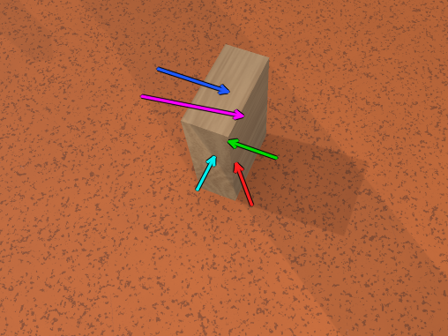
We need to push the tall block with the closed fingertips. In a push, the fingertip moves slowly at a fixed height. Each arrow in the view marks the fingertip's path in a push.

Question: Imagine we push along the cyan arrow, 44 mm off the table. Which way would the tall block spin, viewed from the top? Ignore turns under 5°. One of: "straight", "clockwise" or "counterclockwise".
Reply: straight
